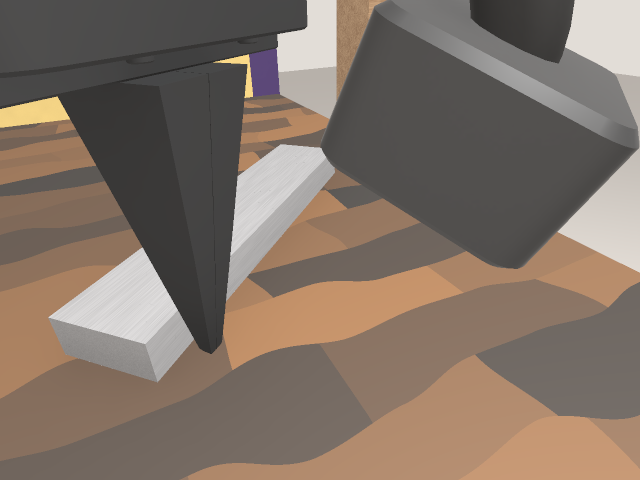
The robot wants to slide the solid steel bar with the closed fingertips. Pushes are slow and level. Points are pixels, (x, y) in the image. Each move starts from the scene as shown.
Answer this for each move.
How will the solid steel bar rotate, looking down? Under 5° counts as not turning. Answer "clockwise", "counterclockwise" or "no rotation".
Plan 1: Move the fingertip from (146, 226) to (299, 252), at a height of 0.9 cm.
counterclockwise
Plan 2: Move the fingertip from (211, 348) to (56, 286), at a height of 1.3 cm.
clockwise
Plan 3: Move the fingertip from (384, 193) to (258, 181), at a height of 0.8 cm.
counterclockwise
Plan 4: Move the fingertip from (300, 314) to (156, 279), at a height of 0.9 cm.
clockwise
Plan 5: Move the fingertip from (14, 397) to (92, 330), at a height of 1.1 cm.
no rotation
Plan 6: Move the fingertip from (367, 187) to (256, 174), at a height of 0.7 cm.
counterclockwise
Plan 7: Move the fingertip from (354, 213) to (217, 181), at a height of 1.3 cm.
counterclockwise
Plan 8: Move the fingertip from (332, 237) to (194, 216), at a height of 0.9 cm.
clockwise
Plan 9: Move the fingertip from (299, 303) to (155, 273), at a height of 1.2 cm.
clockwise
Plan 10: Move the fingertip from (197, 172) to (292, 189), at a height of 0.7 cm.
clockwise
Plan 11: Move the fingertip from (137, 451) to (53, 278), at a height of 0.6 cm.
clockwise
